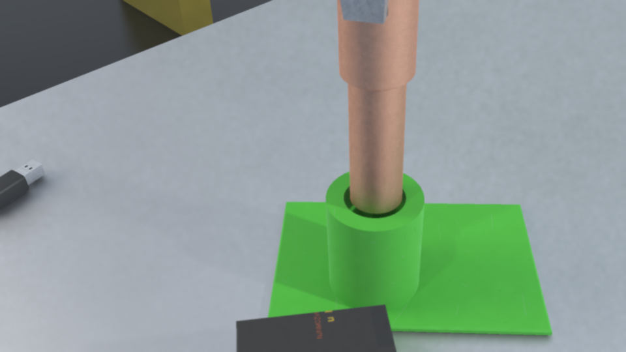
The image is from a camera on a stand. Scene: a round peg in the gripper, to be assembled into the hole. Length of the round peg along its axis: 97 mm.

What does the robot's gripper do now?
It's lined up and straight, so guide it straight in.
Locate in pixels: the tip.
(376, 196)
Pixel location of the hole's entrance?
(374, 197)
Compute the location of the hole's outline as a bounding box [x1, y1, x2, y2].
[343, 177, 406, 218]
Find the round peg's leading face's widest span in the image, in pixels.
52 px
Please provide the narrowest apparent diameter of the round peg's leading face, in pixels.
33 px
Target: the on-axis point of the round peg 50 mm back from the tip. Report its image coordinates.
(377, 83)
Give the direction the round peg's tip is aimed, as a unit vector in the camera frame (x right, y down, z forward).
[0.04, 0.79, 0.62]
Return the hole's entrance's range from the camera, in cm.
26.2 cm
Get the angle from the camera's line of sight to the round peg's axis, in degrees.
50°
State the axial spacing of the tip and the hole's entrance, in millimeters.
1 mm
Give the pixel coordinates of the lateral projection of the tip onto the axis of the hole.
(374, 194)
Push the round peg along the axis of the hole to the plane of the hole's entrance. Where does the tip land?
(375, 199)
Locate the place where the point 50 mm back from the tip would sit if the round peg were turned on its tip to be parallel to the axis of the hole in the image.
(377, 83)
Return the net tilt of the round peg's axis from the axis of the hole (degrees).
0°
